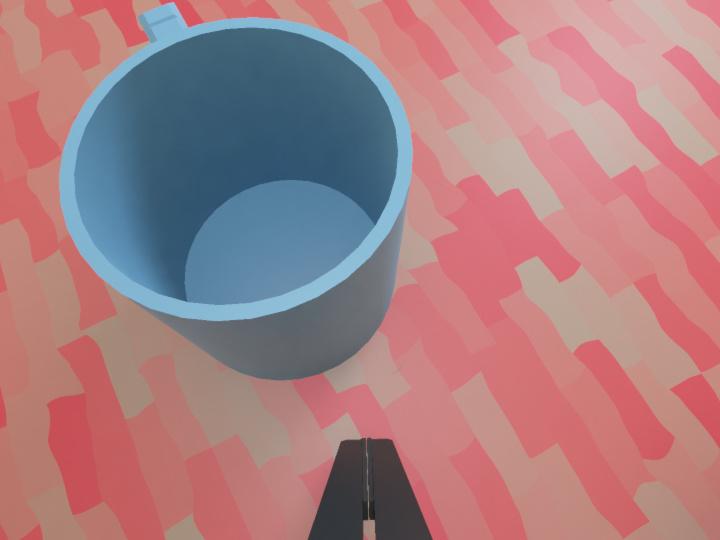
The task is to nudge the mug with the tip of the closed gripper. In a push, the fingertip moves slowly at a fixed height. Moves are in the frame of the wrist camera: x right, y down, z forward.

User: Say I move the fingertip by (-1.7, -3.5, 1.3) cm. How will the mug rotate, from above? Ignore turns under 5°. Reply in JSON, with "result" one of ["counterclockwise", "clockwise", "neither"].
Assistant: {"result": "neither"}

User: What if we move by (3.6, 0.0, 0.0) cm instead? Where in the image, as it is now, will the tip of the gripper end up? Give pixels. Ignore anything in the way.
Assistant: (474, 446)
